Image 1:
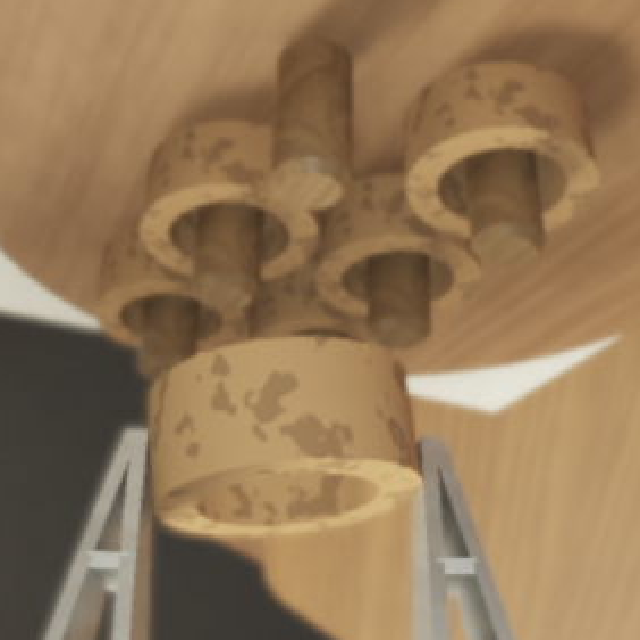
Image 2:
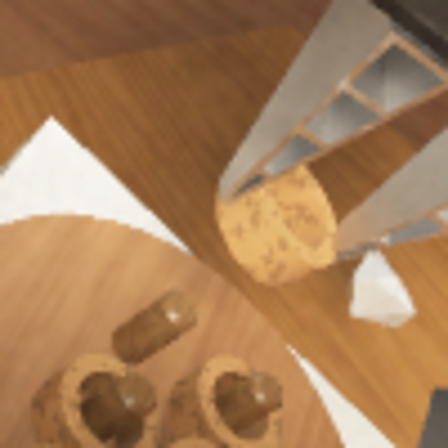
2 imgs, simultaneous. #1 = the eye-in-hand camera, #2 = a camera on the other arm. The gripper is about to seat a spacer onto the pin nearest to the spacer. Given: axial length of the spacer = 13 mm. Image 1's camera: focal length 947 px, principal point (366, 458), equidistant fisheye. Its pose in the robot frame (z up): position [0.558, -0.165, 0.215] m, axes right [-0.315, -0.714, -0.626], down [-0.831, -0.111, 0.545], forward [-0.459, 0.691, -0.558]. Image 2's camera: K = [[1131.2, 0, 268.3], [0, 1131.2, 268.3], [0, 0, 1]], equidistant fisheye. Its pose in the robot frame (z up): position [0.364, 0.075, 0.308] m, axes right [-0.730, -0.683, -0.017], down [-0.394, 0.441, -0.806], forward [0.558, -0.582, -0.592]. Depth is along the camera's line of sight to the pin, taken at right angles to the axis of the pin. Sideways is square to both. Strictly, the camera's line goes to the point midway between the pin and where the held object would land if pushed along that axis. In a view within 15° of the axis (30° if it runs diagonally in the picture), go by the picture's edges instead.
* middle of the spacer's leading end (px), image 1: (277, 391)
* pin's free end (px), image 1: (311, 191)
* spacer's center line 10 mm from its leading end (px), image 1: (285, 475)
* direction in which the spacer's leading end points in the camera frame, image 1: [-0.13, -0.95, 0.30]
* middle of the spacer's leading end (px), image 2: (256, 230)
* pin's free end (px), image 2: (184, 306)
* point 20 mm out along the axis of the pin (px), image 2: (237, 269)
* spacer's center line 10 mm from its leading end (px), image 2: (289, 212)
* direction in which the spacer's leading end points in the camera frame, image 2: [-0.77, 0.39, 0.51]
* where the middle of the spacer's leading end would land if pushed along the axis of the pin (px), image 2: (173, 289)
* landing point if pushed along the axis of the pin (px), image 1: (284, 174)

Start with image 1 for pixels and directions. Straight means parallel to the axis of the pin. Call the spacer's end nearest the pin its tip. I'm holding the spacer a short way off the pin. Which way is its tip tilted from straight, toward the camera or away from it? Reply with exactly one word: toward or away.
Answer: toward

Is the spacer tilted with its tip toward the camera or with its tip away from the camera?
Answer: It's tilted 1.7° with its tip toward the camera.

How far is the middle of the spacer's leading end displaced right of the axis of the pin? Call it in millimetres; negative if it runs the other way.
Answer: -3.5

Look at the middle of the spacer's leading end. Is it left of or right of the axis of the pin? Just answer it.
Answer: left

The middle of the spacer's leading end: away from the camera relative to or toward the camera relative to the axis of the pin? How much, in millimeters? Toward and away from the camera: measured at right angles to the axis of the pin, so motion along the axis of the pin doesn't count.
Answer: 3.6 mm toward

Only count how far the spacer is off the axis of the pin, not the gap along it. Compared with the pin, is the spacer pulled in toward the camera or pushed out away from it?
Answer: Pulled in

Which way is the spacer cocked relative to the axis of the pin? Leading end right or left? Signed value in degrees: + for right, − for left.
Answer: -6.8

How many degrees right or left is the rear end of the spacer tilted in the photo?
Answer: 6.8° right.
